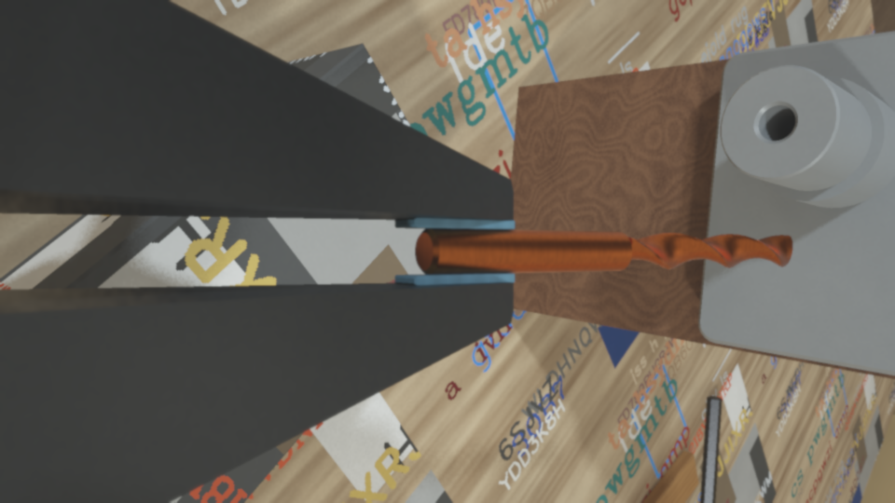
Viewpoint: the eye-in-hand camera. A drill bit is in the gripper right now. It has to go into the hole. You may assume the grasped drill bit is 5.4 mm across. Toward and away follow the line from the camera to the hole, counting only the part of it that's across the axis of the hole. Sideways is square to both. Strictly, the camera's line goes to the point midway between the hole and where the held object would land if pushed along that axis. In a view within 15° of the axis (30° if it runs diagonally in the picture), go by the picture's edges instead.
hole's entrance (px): (775,122)
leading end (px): (785,251)
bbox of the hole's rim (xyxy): [757, 104, 794, 140]
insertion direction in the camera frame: [0.73, 0.04, 0.69]
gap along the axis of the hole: 3 mm
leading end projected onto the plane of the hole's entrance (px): (792,251)
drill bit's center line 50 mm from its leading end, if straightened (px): (621,231)
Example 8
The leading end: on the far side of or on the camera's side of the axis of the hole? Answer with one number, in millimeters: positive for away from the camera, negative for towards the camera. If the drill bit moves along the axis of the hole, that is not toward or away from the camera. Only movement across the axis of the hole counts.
-11
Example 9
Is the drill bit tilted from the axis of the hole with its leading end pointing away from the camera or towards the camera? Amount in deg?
towards, 11°
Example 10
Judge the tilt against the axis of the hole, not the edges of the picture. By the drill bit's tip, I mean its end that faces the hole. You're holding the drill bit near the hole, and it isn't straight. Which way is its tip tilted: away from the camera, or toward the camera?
toward
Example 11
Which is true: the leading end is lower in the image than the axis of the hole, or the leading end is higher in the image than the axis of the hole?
lower
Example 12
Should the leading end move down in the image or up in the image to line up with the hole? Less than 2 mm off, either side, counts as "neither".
up
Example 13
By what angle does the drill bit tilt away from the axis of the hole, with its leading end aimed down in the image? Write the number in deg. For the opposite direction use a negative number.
-7
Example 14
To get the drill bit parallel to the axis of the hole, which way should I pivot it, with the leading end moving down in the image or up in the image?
down
